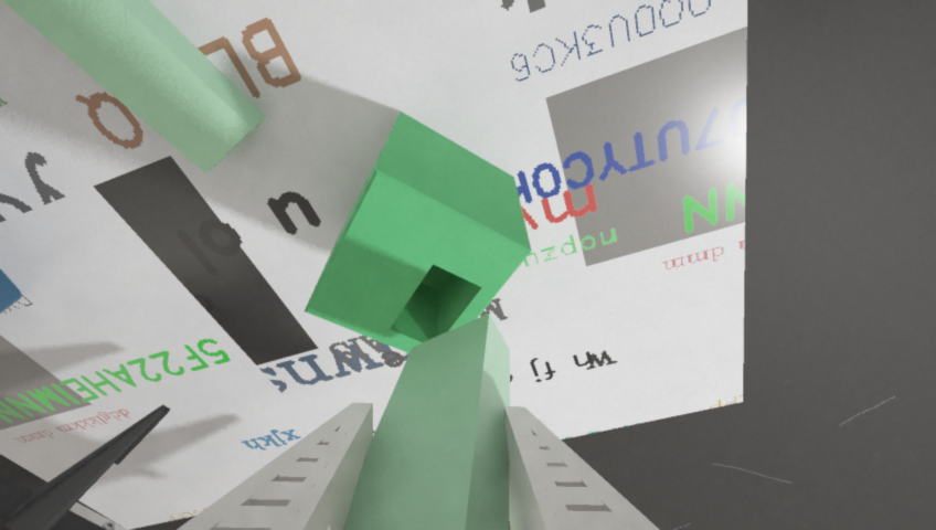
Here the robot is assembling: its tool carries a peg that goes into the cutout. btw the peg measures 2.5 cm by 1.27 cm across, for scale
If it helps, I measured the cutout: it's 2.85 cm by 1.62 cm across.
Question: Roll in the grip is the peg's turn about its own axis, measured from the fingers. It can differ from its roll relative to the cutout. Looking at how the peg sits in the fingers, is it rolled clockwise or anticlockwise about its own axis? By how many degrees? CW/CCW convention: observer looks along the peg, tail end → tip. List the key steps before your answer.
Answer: Across its tip, its midline runs from (422, 365) to (499, 331)
Square in the fingers, that would run from (417, 345) to (504, 352)
So it's rolled about 31° anticlockwise
Answer: Anticlockwise, 31 degrees

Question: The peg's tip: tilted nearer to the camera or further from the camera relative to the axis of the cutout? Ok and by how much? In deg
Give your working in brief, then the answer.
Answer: If it were straight, the peg would be seen about 46° from end-on
It's seen about 30° from end-on
Its tail end leans 46 - 30 = 16° nearer to the camera, so its tip points further from the camera
Answer: Further, 16 degrees

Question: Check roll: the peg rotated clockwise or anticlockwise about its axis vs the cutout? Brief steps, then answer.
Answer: Across its tip, its midline runs from (422, 365) to (499, 331)
Matched to the cutout, that would run from (438, 380) to (484, 315)
So it's rolled about 30° clockwise
Answer: Clockwise

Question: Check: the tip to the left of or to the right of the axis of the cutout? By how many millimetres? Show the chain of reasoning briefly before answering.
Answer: Tip at (460, 348), cutout at (434, 309)
Gap along the axis ≈ 11.8 mm
Pushed straight in, it lands at (460, 320)
Its miss has a component of 27.1 px to the right
Scale that way ≈ 3.29 px/mm
Offset = 27.1 / 3.29 = 8.2 mm
Answer: Right, 8.2 mm

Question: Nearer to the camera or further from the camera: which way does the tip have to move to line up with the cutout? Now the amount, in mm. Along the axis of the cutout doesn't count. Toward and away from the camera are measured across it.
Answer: Nearer, 4.3 mm

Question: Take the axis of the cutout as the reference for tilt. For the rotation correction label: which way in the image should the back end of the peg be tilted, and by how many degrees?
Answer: Right, 7°

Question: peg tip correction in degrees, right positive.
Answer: -7
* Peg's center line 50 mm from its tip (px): (429, 489)
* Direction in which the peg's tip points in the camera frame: [0.09, -0.31, 0.95]
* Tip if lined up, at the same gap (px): (431, 336)
